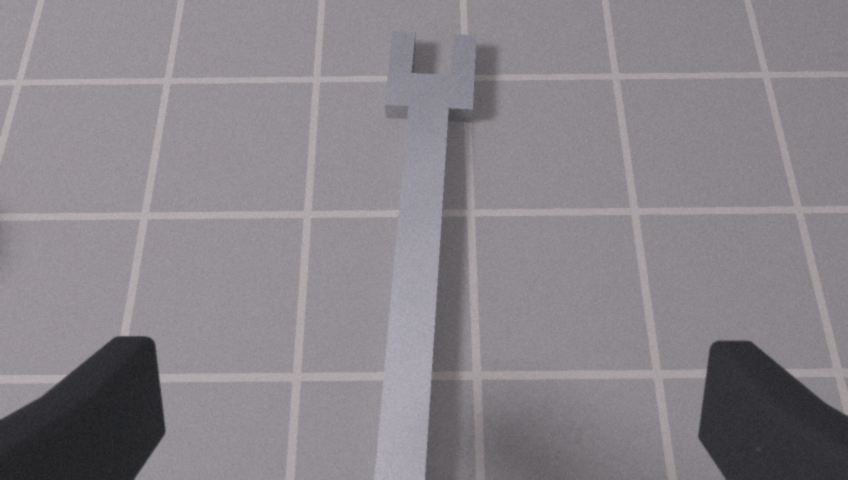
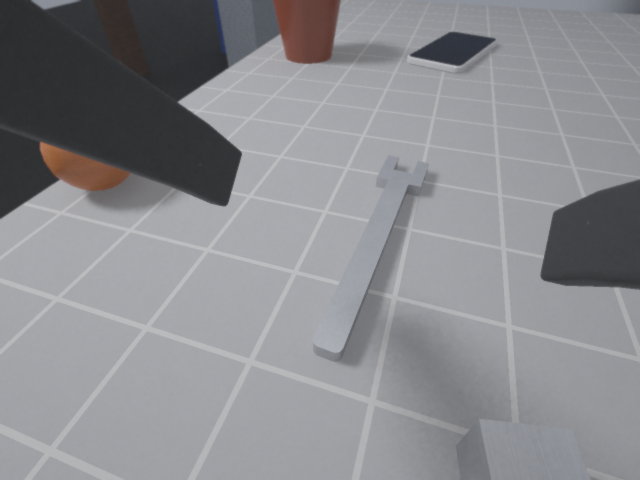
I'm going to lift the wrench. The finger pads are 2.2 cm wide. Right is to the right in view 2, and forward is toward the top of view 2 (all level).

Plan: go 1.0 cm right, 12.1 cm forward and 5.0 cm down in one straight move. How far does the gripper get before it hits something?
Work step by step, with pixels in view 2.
Path of the gripper's tip: [374, 207] to [362, 153]
Height above the table: 6.6 cm to 1.7 cm
Nothing is in the way.
Answer: All the way
